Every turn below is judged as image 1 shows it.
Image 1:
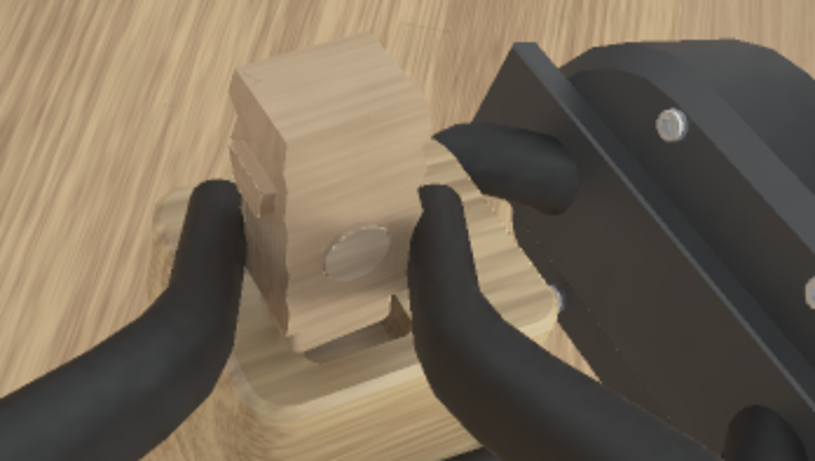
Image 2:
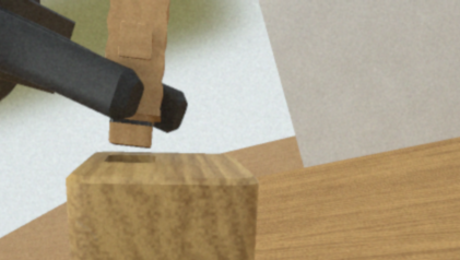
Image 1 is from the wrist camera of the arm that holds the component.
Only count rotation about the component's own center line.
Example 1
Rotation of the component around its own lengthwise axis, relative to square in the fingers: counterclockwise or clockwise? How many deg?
counterclockwise, 27°
